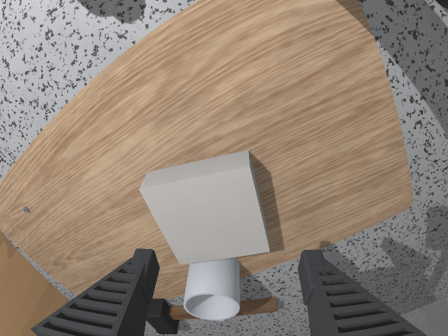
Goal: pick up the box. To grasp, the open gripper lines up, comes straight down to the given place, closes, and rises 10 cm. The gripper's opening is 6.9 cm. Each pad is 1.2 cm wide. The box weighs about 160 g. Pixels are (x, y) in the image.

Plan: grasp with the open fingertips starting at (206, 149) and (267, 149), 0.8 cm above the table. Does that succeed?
No
